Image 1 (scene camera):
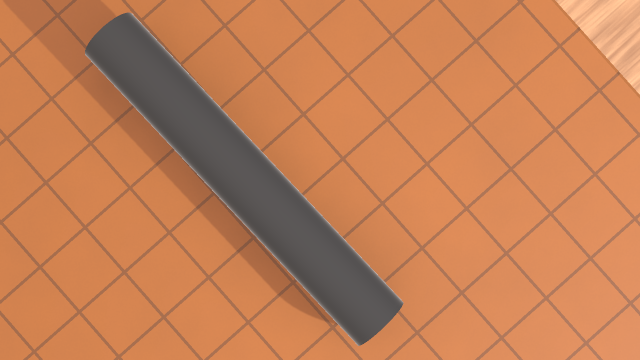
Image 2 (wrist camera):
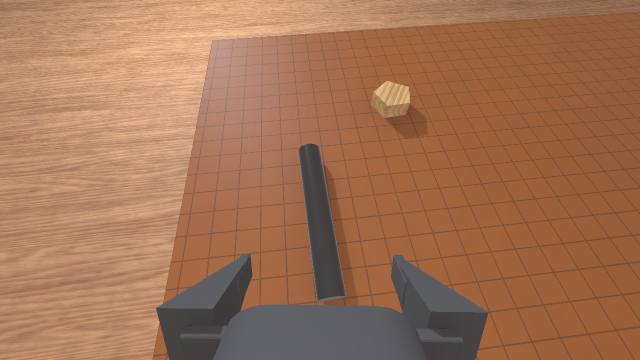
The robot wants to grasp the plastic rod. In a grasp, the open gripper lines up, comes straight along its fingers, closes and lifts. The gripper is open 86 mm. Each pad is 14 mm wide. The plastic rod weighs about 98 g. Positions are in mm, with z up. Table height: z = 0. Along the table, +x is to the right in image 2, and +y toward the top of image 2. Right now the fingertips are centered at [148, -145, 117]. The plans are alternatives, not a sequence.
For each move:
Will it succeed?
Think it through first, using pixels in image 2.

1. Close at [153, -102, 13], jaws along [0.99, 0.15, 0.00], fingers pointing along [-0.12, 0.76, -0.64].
Open fingertips: [284, 252] and [365, 240]
Their height above the table: 13 mm
Way in: clear.
The fingers overlap it by 31 mm from their tips.
Width at the pads: 27 mm
Once gripped, the pads press on it head-on.
Weight: about 98 g
Center of mass: [318, 212]
The pads can hold that.
Answer: Yes.

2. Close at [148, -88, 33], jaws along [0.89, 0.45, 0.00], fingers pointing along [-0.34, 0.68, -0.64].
Open fingertips: [281, 245] and [357, 209]
Their height above the table: 33 mm
Way in: clear.
The fingers overlap it by 1 mm from their tips.
They meet a corner or a slope.
That's too steep for friction to hold.
Answer: No.

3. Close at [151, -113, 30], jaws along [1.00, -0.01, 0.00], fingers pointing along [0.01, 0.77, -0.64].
Open fingertips: [280, 251] and [368, 252]
Their height above the table: 30 mm
Way in: clear.
The fingers overlap it by 5 mm from their tips.
They meet a corner or a slope.
That's too steep for friction to hold.
Answer: No.
